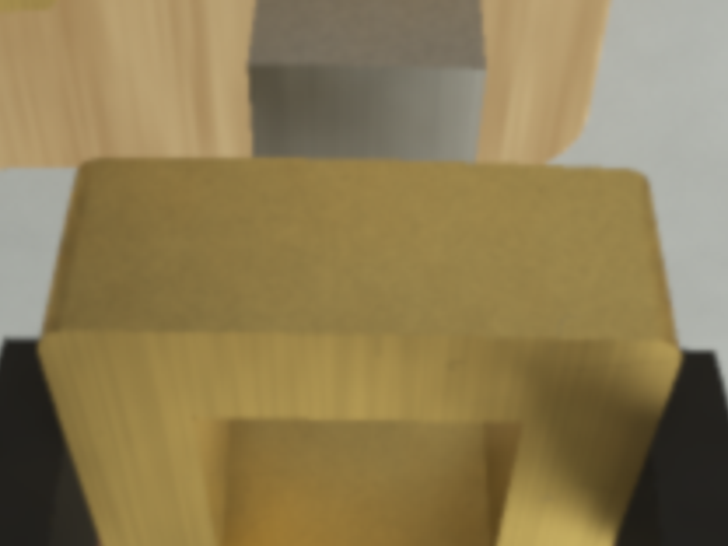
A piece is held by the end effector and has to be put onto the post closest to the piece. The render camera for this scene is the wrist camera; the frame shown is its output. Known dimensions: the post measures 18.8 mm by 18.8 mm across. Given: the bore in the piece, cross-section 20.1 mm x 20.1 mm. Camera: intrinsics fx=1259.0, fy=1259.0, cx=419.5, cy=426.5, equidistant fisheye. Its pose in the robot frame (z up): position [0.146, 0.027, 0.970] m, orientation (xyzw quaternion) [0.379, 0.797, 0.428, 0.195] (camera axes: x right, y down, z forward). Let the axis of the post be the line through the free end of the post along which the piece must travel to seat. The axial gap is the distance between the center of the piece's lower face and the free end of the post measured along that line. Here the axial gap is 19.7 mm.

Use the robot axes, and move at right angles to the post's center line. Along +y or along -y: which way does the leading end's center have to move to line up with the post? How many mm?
+y, 0.1 mm

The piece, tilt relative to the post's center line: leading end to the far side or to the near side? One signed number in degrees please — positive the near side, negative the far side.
0.1

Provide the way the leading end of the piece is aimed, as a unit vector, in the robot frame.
[0.00, 0.00, -1.00]

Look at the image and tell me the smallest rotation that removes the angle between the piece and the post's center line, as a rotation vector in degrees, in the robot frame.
[0, 0, 0]

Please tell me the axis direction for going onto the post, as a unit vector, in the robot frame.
[0.00, 0.00, -1.00]
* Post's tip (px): x=364, y=151
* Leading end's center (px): x=359, y=337
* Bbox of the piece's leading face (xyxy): [71, 155, 654, 472]
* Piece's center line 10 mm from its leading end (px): x=357, y=452
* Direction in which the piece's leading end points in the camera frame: [-0.02, -0.83, 0.56]
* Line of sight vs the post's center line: 43.6 degrees
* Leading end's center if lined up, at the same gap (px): x=360, y=337
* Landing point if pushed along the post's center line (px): x=363, y=151
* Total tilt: 0.2 degrees
